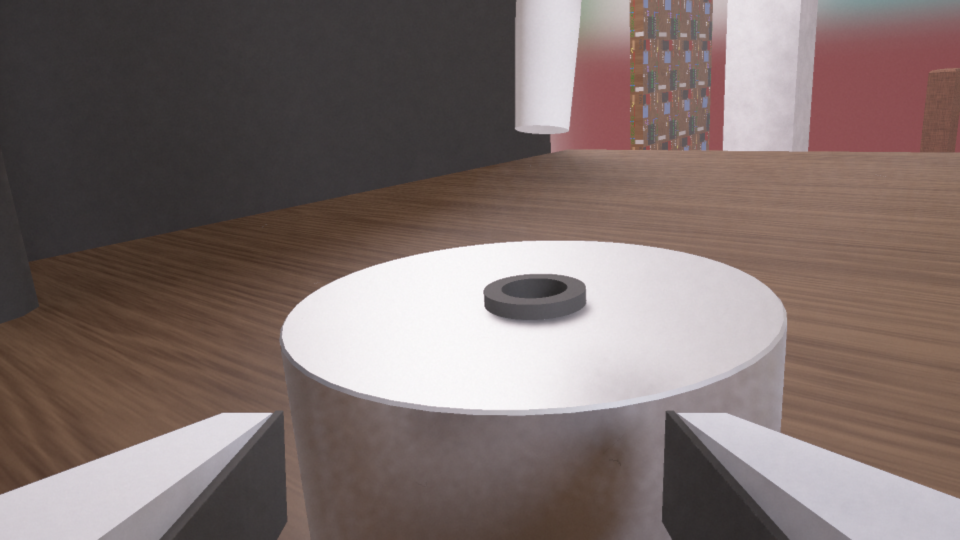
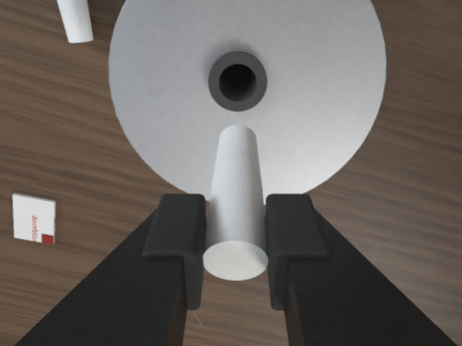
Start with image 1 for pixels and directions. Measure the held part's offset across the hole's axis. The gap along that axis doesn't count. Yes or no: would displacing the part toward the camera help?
Yes

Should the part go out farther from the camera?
No

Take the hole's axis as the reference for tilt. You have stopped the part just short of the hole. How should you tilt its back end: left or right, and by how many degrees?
Left, 5.4°

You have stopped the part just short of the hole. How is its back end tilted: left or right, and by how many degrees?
Right, 5.4°

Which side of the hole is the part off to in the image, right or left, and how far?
Right, 3.0 mm

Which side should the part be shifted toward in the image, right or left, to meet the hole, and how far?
Left, 3.0 mm

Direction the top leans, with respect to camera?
Away from the camera.

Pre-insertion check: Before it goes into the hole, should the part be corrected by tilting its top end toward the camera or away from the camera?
Its top end should be tilted 12.9° toward the camera.

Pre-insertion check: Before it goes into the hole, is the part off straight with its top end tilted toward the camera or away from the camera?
Its top end is tilted 12.9° away from the camera.
